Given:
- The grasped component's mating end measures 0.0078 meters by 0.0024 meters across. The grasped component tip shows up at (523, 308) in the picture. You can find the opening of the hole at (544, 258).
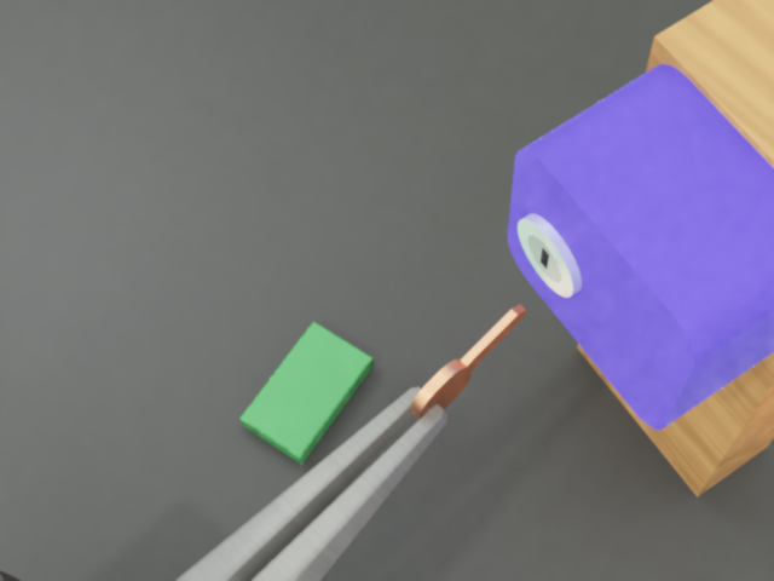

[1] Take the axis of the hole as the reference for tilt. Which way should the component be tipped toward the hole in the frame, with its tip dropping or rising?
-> dropping

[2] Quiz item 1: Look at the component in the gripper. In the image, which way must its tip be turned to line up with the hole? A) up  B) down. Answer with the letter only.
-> B

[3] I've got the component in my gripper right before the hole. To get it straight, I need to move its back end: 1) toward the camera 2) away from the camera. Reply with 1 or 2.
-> 1

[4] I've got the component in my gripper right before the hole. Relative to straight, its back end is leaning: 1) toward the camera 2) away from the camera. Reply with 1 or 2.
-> 2

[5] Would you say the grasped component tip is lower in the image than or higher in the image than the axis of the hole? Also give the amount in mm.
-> Lower, 8 mm

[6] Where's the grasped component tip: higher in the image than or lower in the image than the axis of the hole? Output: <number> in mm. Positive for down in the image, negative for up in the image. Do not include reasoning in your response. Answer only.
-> +8

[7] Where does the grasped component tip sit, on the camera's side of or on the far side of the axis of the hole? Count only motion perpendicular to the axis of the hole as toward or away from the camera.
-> Far side

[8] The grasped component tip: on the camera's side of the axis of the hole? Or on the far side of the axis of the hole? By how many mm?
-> Far side, 33 mm

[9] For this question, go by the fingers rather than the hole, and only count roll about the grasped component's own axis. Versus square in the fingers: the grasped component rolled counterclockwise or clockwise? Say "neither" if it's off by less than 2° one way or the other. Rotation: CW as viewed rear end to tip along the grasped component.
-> Clockwise
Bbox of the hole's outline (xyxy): [540, 247, 549, 269]
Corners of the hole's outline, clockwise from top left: (542, 247), (549, 255), (546, 269), (540, 261)
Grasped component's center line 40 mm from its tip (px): (419, 413)
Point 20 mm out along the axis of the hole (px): (478, 300)
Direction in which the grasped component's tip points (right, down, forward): [0.71, -0.70, 0.11]
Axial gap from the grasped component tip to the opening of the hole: 2 mm
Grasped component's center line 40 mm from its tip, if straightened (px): (401, 387)
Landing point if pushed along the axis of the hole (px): (528, 304)
